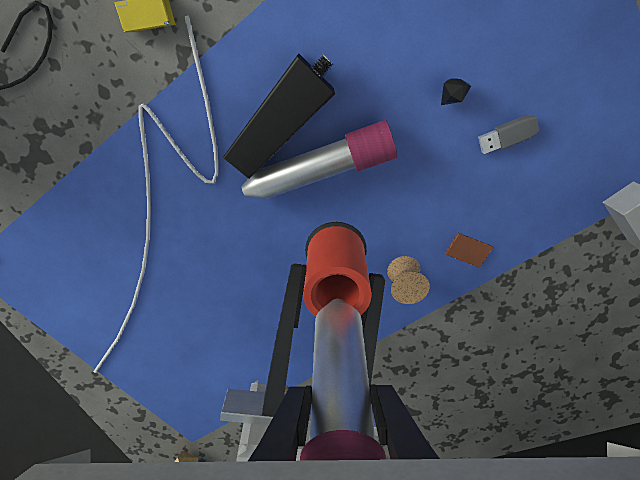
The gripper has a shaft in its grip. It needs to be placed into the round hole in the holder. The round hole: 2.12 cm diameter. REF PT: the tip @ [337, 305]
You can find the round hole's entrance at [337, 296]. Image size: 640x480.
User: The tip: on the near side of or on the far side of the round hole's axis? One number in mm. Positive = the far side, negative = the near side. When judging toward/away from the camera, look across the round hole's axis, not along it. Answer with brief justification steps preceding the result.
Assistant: Tip at [337, 305], round hole at [337, 296]
Gap along the axis ≈ 2.8 mm
Pushed straight in, it lands at [337, 302]
Its miss has a component of 6.2 px to the far side
Scale that way ≈ 1.75 px/mm
Offset = 6.2 / 1.75 = 3.5 mm
=> 3.5
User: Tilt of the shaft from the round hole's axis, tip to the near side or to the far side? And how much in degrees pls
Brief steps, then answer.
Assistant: If it were straight, the shaft would be seen about 36° from end-on
It's seen about 36° from end-on
Its back end leans 36 - 36 = 0°
=> 0°
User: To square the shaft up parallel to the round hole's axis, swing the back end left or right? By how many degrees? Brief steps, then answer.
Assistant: Tip at [337, 305]
50 mm back along its center line: [340, 387]
If it were straight, that would be at [340, 387]
The difference has a component of 0.0 px left
At about 2.76 px/mm, that's 0.0 / 2.76 = 0.0 mm
Its back end leans asin(0.0 / 50) = 0° that way
=> 0°
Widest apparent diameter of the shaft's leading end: 17 px
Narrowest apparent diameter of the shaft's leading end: 14 px
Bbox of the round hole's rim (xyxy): [315, 276, 359, 314]
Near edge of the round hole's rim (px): [336, 276]
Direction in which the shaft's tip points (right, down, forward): [0.02, -0.45, 0.89]
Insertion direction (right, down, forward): [0.02, -0.45, 0.89]
